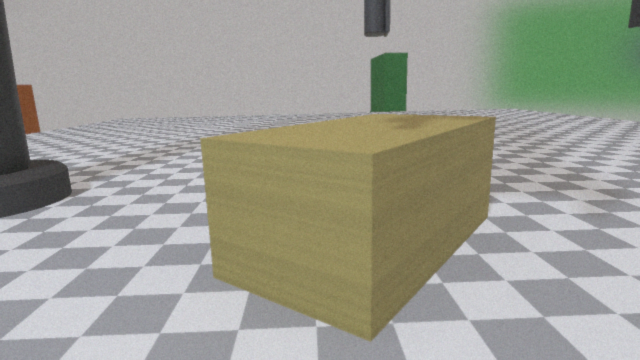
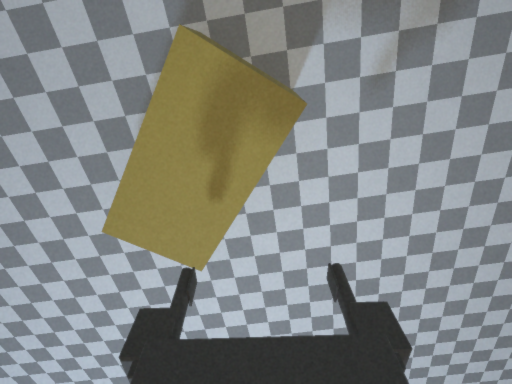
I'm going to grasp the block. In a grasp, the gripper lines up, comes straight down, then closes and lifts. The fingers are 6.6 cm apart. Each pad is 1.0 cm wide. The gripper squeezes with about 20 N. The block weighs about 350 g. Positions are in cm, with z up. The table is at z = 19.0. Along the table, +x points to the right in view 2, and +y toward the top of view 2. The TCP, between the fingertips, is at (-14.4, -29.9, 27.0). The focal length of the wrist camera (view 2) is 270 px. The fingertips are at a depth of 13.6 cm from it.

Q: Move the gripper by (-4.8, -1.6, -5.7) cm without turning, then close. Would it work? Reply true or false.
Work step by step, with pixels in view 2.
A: Open fingertips: (146, 233) and (238, 231)
Their height above the table: 2.3 cm
Way in: clear.
The fingers overlap it by 2.8 cm from their tips.
They meet a corner or a slope.
That's too steep for friction to hold.
Answer: false

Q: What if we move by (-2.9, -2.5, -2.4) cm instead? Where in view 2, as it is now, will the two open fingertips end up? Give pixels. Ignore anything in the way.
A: (161, 277) and (266, 273)

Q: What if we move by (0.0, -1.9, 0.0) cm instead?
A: (199, 300) and (323, 296)

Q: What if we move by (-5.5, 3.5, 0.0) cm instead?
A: (63, 216) and (213, 211)
